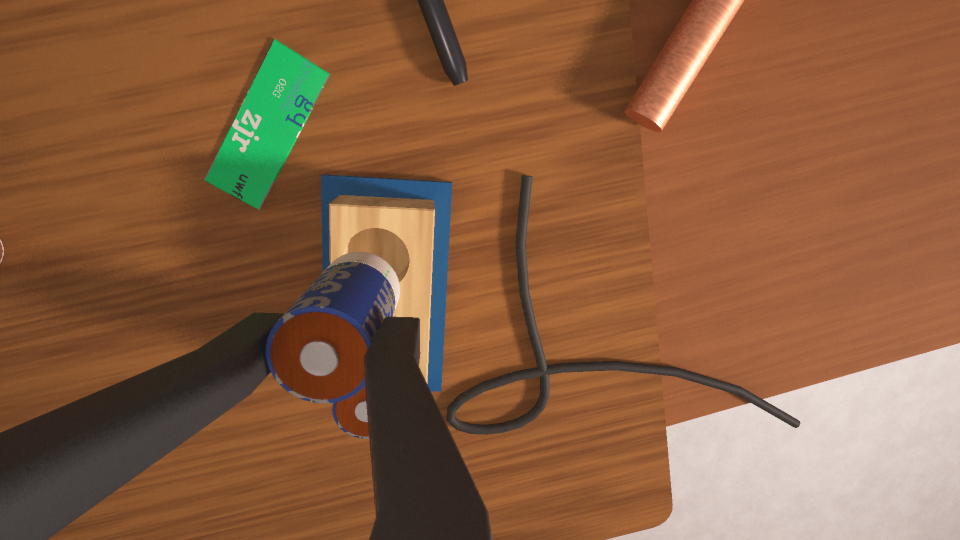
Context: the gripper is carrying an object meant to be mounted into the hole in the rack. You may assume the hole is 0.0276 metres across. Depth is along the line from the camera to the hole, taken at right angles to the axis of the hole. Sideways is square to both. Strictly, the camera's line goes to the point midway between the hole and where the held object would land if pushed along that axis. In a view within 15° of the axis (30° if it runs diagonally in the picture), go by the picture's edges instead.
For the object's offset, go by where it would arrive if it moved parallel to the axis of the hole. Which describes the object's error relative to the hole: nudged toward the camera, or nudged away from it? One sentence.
It's nudged toward the camera.
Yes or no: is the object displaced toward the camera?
Yes
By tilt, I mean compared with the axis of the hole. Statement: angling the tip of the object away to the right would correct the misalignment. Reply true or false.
false
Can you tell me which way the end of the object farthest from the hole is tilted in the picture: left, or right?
Left
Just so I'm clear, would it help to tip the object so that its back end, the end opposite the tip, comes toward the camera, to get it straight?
Yes
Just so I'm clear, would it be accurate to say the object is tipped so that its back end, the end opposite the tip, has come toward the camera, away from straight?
No
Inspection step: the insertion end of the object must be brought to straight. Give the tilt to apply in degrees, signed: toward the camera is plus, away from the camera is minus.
-3°
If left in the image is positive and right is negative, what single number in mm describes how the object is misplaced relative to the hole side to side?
+2 mm
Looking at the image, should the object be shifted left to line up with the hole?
No
